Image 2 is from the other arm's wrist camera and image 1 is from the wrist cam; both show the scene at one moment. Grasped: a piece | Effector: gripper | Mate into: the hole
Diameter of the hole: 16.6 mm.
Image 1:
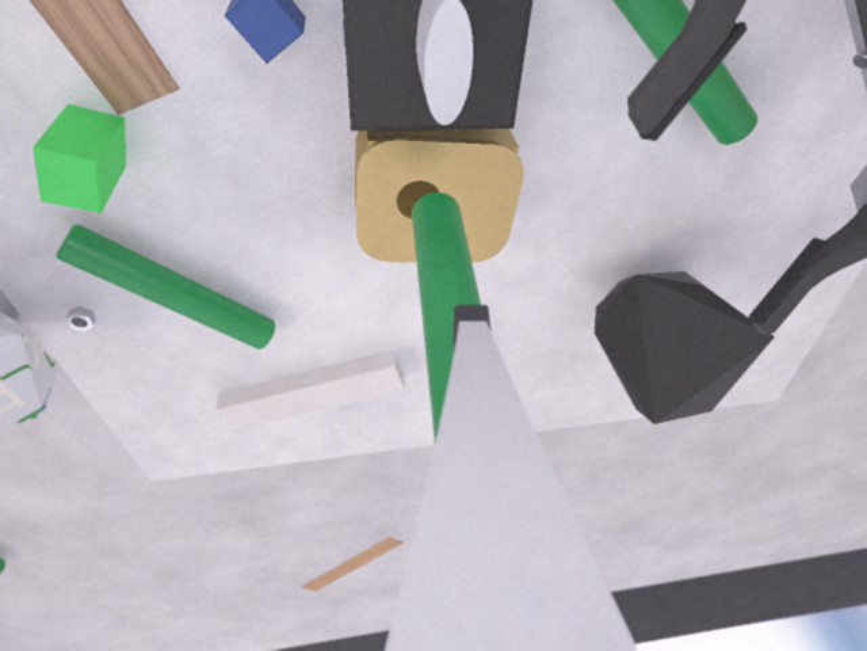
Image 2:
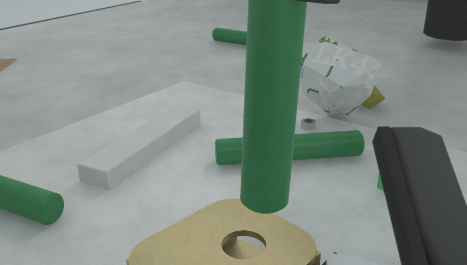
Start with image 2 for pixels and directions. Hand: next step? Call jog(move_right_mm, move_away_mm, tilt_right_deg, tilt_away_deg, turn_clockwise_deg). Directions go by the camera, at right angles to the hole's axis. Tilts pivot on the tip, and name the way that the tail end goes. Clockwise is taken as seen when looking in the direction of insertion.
jog(-6.9, 9.2, -2, -1, 0)
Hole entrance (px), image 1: (418, 200)
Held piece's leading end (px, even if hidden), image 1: (435, 211)
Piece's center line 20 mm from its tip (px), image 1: (441, 248)
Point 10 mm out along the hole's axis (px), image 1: (421, 216)
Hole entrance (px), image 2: (243, 244)
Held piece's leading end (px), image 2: (264, 202)
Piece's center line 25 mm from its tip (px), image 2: (268, 132)
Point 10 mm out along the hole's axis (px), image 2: (243, 221)
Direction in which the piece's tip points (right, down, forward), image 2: [-0.03, 0.91, 0.41]
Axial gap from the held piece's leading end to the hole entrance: 24.6 mm
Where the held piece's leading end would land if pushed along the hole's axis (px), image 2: (262, 261)
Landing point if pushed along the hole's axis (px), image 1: (427, 173)
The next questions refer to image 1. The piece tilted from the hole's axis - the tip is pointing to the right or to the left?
Right
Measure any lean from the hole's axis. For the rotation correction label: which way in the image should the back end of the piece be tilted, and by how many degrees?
Right, 2°
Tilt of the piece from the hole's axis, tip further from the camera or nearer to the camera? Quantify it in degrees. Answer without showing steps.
2 degrees further
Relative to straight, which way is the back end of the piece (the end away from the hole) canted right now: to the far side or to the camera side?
Camera side
